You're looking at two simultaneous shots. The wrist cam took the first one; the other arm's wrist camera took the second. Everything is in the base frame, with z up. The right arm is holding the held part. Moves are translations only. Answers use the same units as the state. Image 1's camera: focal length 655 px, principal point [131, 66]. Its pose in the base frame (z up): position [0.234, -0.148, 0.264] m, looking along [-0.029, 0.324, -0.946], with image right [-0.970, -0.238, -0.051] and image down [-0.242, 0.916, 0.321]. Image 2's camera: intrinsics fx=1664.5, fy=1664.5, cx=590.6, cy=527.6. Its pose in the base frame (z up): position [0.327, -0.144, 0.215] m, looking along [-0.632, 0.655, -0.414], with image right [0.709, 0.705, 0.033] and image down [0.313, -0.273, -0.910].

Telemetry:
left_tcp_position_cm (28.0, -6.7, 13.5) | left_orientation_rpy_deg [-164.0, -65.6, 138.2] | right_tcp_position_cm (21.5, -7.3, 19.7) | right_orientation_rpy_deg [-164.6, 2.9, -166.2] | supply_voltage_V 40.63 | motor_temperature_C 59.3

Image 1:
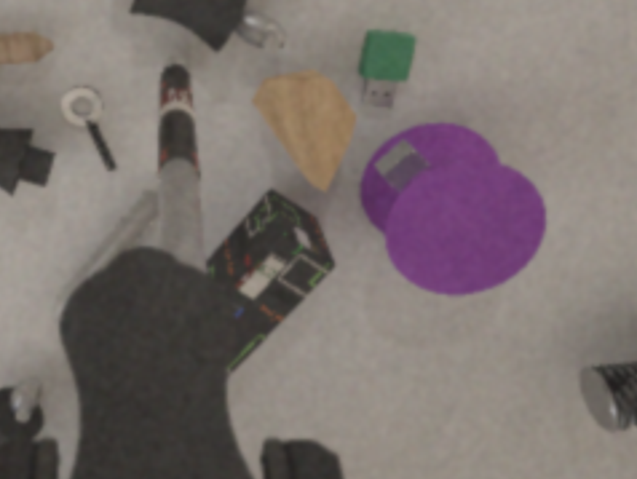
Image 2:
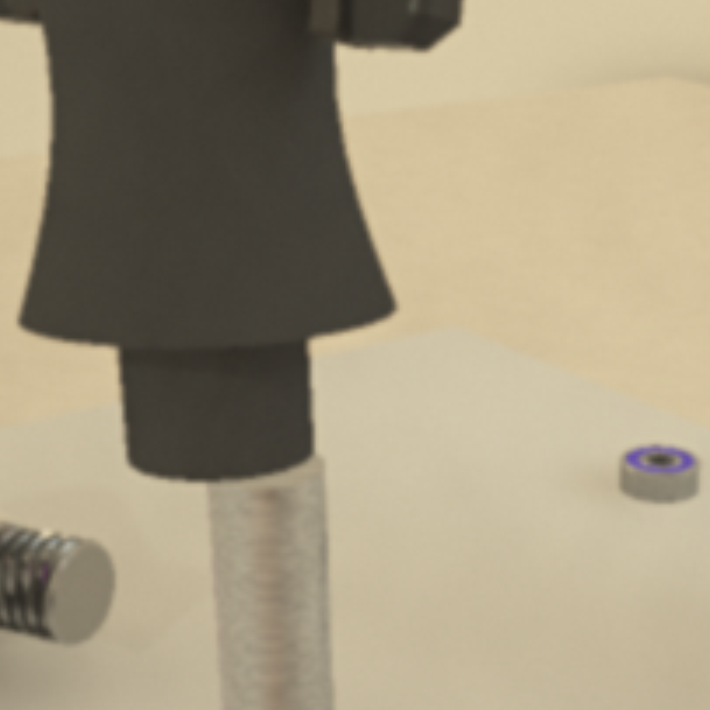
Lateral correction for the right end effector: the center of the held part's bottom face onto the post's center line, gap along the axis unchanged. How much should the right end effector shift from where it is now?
(-1.1, 1.1, 0.0)

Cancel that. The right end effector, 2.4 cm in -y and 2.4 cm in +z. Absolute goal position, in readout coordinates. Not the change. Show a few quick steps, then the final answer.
Now at (21.5, -7.3, 19.7)
Move by (0.0, -2.4, 2.4)
x: 21.5 + 0.0 = 21.5
y: -7.3 - 2.4 = -9.7
z: 19.7 + 2.4 = 22.1
Answer: (21.5, -9.7, 22.1)
